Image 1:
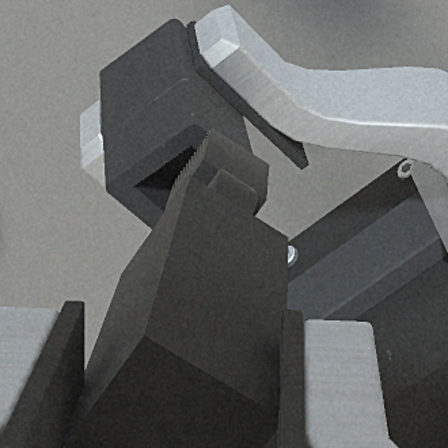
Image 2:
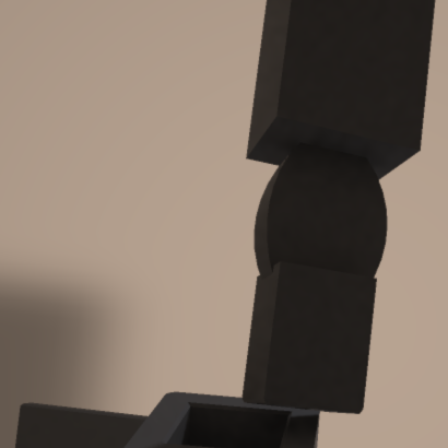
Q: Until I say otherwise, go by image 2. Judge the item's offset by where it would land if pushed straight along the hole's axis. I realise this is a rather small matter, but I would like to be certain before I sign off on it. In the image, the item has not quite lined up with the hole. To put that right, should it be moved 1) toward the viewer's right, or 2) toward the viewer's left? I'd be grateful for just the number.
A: 2
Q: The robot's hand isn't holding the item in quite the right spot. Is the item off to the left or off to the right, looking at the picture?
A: It's off to the right.
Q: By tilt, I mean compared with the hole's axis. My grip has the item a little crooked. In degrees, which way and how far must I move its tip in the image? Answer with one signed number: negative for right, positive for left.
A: -3.3°
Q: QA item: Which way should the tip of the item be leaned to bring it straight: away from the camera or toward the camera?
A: The tip should be leaned 21.2° away from the camera.
